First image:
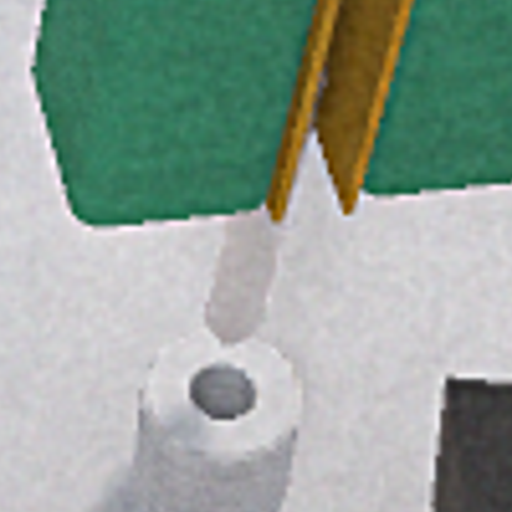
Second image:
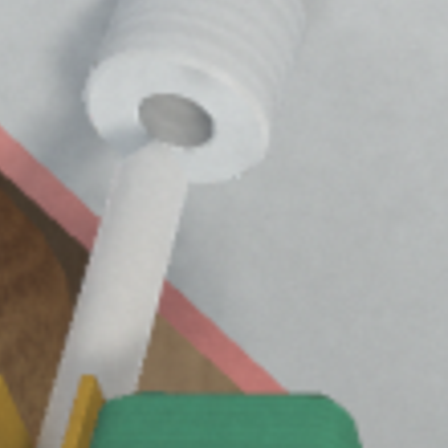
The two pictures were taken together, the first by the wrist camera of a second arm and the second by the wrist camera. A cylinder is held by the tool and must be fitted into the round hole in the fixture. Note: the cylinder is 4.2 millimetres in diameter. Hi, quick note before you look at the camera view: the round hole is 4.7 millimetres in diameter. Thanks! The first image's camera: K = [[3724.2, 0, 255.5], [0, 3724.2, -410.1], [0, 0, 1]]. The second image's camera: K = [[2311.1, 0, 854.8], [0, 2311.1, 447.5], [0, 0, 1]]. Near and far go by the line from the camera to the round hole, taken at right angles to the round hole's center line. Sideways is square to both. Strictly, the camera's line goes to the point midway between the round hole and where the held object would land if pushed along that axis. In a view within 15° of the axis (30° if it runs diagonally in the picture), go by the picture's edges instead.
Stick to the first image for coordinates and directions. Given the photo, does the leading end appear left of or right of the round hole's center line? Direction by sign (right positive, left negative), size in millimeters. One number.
-0.2
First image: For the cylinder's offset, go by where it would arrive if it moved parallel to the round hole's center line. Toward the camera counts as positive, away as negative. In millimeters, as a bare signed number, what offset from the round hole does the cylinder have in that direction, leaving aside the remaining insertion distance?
-1.7
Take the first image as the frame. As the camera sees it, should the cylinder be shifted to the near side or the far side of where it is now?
the near side
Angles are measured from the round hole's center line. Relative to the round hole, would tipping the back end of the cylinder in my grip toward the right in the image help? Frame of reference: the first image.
No
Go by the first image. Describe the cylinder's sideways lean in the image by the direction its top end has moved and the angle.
Right, 4°
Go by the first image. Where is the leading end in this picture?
(227, 338)
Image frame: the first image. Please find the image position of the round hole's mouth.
(222, 391)
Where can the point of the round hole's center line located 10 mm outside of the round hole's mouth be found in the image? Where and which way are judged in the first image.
(235, 304)
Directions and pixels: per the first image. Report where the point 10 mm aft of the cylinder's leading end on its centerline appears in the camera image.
(249, 249)
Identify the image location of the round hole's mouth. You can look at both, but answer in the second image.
(175, 123)
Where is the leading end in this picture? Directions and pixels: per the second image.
(159, 149)
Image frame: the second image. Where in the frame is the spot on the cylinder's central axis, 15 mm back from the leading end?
(107, 340)
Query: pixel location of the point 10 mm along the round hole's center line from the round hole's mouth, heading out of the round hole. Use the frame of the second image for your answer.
(131, 243)
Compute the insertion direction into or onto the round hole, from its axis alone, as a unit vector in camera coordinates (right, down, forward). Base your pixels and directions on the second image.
[0.08, -0.79, 0.61]
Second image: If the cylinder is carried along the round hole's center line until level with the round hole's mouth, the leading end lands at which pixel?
(176, 104)
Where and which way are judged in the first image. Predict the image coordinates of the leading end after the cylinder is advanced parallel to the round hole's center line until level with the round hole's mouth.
(222, 371)
